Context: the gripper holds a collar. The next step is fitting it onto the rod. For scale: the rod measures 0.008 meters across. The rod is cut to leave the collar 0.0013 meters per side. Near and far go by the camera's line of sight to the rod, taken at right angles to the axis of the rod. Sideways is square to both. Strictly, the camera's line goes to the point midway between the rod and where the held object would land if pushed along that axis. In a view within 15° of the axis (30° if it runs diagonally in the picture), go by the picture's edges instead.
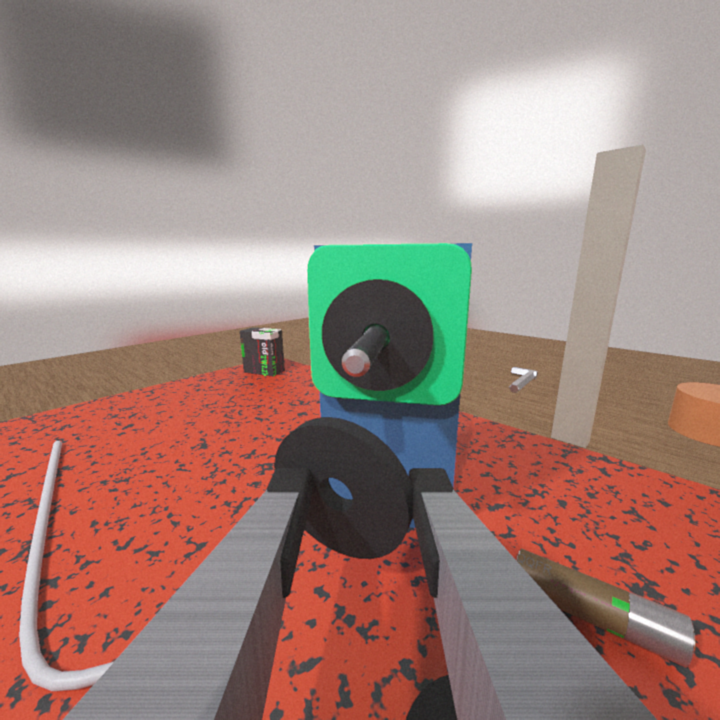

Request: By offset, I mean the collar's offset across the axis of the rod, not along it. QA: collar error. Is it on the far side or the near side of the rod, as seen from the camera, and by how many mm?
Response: Far side, 30.3 mm

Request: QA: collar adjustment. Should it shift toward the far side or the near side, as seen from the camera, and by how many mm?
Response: Near side, 30.3 mm

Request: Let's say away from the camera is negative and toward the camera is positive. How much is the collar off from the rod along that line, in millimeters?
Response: -30.3 mm

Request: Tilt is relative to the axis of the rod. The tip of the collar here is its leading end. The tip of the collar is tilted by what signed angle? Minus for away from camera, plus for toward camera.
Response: +10°

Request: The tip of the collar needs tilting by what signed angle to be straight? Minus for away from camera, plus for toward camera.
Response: -10°

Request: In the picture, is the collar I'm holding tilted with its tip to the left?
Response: No
